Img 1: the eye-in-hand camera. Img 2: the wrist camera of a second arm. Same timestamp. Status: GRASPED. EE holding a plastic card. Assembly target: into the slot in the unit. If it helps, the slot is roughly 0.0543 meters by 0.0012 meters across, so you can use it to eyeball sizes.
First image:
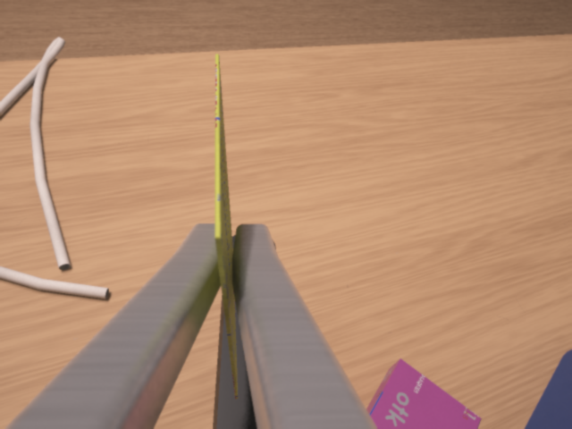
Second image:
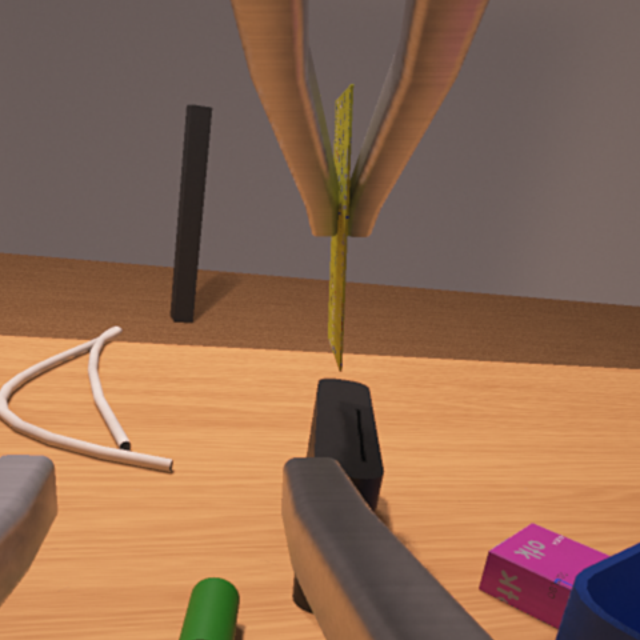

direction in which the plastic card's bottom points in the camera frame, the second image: [0.00, 0.94, 0.34]
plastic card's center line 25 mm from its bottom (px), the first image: [231, 283]
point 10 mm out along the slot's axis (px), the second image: [365, 407]
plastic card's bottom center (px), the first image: [234, 319]
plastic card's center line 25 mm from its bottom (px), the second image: [336, 283]
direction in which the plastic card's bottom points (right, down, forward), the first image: [-0.06, 0.63, 0.77]

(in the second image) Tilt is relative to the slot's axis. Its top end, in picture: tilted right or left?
left

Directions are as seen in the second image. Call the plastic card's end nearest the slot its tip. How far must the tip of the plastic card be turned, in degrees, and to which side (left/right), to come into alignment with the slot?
7 degrees, left
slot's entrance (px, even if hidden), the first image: [262, 371]
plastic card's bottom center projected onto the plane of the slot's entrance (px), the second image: [323, 418]

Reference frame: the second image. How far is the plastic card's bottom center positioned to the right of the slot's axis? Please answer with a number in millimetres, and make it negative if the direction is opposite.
-14
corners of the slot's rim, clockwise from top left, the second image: [356, 409], [359, 410], [365, 460], [362, 460]

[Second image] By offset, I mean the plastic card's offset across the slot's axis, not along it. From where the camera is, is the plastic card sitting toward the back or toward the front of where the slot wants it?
back

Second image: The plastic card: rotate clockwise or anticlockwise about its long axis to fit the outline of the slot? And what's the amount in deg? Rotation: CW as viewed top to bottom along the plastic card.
clockwise, 4°
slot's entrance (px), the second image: [360, 432]
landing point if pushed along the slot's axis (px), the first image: [228, 346]
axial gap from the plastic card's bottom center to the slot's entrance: 25 mm
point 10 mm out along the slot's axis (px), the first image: [266, 362]

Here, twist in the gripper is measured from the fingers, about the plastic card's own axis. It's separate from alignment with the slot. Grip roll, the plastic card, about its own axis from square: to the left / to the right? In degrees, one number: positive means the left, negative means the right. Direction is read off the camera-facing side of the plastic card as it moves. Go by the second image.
-4
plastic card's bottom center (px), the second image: [334, 353]
